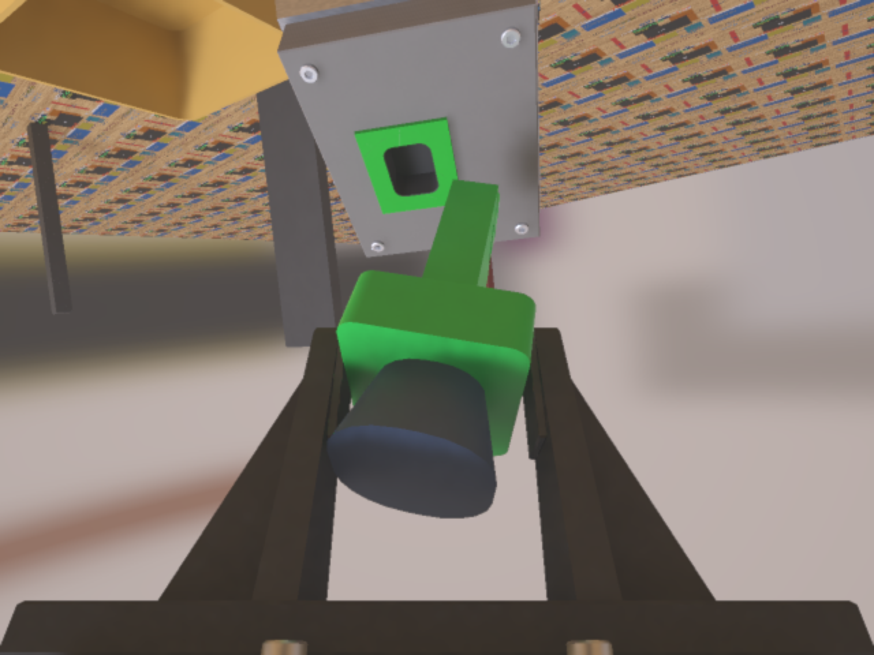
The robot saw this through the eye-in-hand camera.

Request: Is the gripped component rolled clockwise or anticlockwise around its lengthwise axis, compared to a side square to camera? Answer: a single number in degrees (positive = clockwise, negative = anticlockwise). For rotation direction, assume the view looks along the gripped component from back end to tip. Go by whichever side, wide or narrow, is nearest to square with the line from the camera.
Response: -7.3
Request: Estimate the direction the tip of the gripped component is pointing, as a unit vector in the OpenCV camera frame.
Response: [0.20, -0.75, 0.63]
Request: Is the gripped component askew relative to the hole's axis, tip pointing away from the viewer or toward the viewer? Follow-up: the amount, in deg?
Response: away, 6.6 degrees
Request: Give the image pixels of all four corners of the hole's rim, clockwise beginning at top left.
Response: (381,149), (428,142), (439,191), (396,197)
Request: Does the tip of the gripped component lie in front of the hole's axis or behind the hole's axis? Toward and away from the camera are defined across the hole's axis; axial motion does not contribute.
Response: in front
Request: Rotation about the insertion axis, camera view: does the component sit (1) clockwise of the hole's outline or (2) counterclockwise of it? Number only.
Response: 1
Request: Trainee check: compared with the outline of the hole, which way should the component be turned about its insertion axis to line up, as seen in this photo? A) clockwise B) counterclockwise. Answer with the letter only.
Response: B
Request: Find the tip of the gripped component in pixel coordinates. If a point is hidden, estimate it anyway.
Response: (477,210)
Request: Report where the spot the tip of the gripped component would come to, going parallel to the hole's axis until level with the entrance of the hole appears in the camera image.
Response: (474,162)
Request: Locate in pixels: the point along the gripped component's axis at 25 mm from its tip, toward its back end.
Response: (459,281)
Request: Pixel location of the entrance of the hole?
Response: (411,171)
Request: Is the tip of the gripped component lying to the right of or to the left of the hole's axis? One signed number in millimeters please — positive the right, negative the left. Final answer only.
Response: +16.6
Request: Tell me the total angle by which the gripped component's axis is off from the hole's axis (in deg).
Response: 13.1 degrees
